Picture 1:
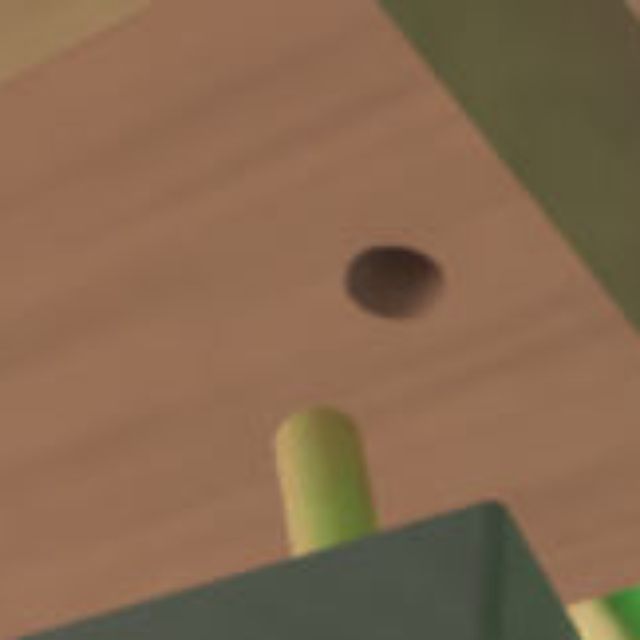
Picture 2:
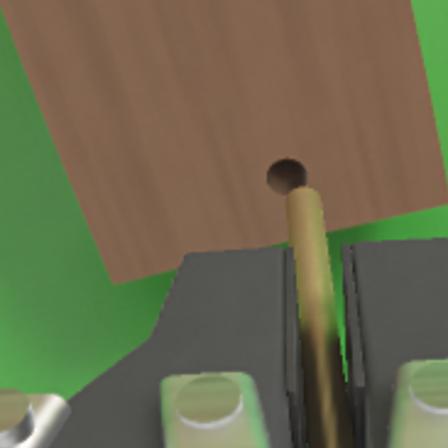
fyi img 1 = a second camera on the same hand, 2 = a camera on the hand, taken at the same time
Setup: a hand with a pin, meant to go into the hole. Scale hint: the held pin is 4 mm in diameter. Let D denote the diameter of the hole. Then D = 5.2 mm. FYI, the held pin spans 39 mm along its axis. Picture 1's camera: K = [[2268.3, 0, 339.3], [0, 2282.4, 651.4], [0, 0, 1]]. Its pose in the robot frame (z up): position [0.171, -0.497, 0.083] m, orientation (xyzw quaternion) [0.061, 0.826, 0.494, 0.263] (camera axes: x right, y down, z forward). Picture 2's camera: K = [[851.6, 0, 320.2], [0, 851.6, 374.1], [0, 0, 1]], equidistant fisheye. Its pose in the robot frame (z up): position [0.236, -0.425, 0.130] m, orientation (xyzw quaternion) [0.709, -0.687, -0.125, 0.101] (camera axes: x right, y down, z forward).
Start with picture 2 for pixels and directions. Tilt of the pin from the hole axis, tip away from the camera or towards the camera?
towards
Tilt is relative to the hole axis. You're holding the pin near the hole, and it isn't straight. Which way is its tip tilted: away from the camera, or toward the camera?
toward
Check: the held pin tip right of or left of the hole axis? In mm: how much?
1.8 mm right
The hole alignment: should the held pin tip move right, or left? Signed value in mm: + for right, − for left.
-1.8
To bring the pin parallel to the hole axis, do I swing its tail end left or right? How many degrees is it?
2.6° left
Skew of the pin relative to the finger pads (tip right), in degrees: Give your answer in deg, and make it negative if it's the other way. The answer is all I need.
-2.6
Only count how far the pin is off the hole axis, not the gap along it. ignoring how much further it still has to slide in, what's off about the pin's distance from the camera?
it's too close
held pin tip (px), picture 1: (318, 441)
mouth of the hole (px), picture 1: (395, 283)
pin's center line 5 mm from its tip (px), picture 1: (331, 514)
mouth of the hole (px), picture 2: (287, 177)
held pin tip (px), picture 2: (302, 201)
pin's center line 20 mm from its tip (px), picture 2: (318, 338)
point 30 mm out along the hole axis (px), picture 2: (289, 305)
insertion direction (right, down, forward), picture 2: [-0.04, -0.60, 0.80]
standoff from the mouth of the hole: 11.3 mm
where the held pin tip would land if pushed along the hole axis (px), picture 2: (300, 162)
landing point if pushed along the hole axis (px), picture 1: (345, 266)
